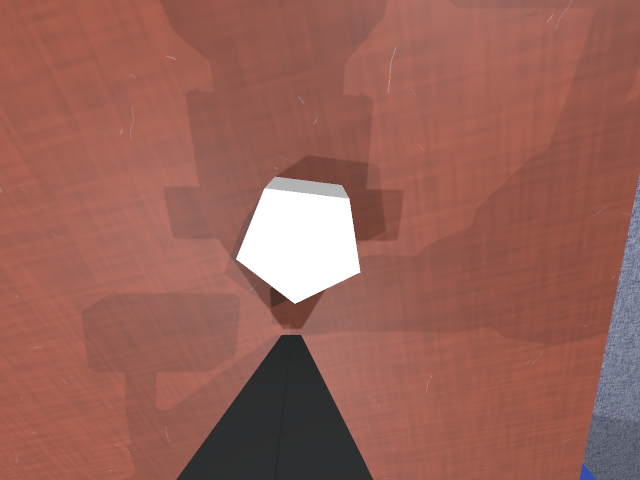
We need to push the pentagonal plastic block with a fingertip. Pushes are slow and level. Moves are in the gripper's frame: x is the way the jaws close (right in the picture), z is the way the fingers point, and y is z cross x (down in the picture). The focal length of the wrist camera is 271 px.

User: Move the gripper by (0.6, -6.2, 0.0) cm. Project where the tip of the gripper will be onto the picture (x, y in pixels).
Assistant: (302, 225)

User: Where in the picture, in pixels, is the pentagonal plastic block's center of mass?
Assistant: (302, 234)

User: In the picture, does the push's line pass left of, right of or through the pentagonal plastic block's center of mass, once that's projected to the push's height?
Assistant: Through it

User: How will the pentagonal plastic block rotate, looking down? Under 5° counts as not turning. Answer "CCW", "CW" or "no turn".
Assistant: no turn
